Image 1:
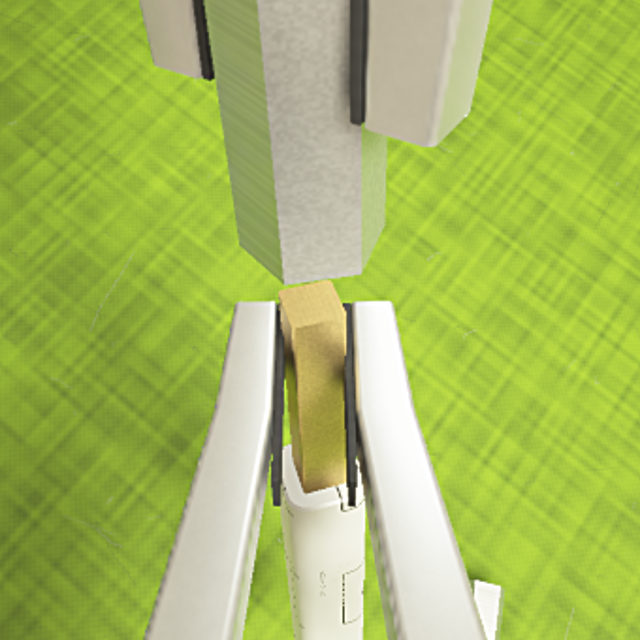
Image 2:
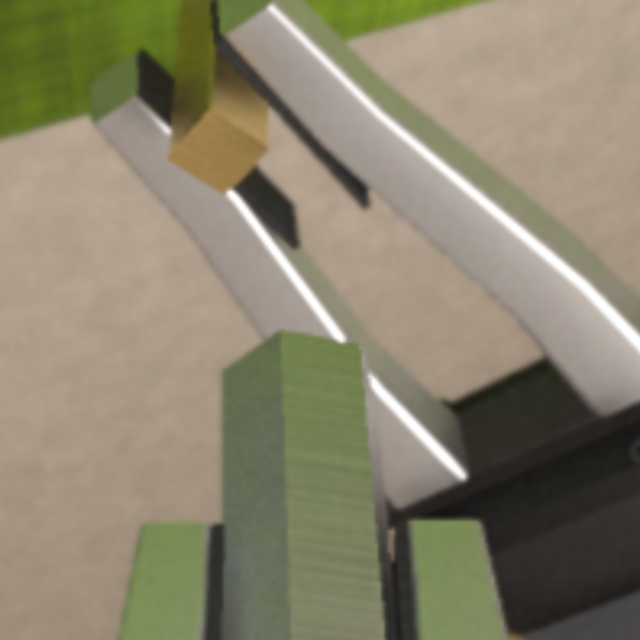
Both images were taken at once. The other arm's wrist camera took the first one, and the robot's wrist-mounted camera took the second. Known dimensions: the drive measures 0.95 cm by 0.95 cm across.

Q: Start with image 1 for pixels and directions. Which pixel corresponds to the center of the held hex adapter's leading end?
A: x=312, y=236
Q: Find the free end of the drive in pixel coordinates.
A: x=311, y=303
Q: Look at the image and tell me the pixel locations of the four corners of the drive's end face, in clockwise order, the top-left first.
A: x=277, y=291, x=330, y=279, x=347, y=316, x=292, y=328
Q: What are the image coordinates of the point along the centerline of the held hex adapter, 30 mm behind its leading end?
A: x=300, y=26
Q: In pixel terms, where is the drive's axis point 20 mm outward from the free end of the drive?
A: x=307, y=209
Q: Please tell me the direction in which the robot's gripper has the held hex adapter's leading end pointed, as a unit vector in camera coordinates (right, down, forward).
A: [0.07, 0.71, 0.70]
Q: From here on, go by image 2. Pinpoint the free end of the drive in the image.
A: x=218, y=153
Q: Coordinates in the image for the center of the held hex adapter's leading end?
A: x=299, y=381
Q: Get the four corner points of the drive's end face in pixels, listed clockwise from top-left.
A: x=210, y=108, x=271, y=148, x=225, y=196, x=165, y=159
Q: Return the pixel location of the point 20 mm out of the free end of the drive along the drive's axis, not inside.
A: x=213, y=258
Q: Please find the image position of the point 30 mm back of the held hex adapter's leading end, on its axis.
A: x=309, y=592
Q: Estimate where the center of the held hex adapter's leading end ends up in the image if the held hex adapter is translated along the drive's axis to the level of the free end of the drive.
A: x=297, y=231
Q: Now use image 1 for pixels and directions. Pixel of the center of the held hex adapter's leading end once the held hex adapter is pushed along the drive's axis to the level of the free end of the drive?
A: x=318, y=376
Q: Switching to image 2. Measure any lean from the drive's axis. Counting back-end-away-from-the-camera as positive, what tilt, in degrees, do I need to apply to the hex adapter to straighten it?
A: -3 degrees
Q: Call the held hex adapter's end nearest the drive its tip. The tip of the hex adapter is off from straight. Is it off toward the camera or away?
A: toward
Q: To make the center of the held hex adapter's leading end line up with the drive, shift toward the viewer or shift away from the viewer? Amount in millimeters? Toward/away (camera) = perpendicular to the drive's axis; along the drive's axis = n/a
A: toward, 12.4 mm
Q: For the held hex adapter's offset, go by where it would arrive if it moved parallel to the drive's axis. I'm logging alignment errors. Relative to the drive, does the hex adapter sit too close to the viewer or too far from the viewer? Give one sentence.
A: It sits too far from the viewer.
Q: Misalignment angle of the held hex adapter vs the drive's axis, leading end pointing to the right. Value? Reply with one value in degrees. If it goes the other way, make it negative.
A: -1
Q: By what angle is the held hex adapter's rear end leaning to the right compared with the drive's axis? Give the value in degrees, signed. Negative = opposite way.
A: 1
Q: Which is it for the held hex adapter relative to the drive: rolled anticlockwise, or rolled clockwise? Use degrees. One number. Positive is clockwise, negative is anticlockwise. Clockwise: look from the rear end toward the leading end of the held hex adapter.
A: -22
